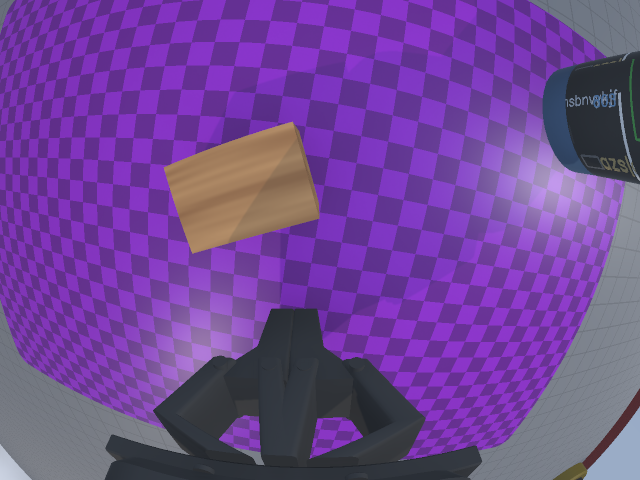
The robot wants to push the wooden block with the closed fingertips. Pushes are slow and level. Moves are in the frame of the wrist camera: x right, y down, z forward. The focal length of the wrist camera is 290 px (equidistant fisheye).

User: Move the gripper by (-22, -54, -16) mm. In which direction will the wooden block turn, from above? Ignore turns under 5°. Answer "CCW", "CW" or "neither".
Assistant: CW

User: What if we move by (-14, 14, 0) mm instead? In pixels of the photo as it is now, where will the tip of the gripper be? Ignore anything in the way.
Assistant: (261, 360)
